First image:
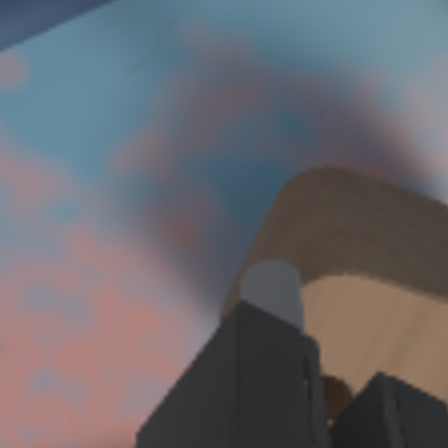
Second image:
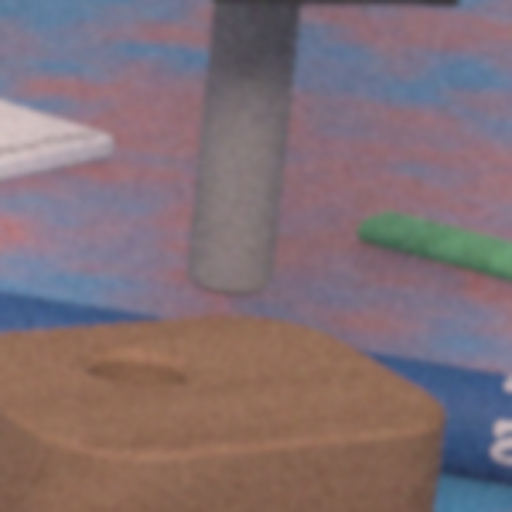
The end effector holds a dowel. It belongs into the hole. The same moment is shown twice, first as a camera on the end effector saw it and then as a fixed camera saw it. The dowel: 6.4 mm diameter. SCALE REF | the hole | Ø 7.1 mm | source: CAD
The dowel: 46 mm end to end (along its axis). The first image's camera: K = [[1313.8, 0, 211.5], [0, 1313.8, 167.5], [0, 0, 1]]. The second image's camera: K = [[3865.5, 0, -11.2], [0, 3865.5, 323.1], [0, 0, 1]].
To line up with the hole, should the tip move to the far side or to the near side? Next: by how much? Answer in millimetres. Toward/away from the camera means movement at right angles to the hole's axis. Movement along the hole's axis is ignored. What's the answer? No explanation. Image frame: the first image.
Far side, 18.6 mm

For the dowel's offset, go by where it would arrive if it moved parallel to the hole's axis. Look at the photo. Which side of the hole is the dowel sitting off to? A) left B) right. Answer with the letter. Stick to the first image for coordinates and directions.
A
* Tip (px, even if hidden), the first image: [271, 281]
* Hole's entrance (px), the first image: [322, 402]
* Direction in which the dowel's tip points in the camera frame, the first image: [0.00, -0.51, 0.86]
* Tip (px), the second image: [228, 283]
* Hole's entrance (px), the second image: [138, 367]
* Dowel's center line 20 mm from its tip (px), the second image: [255, 22]
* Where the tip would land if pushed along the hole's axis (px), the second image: [227, 299]
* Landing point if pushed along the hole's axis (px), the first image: [270, 275]
